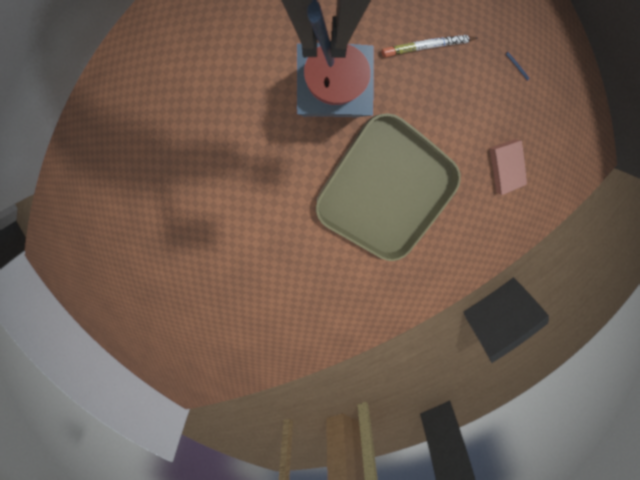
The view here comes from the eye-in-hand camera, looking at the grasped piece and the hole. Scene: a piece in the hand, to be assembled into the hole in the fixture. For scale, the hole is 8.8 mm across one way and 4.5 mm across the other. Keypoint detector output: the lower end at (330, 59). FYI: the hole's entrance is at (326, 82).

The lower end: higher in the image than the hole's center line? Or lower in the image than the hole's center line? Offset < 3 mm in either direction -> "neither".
neither

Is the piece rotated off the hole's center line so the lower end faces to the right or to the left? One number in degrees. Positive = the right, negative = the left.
7

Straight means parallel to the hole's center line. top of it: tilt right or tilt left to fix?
right
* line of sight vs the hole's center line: 10 deg
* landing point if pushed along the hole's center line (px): (326, 82)
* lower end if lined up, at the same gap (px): (330, 59)
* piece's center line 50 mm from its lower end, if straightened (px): (337, 18)
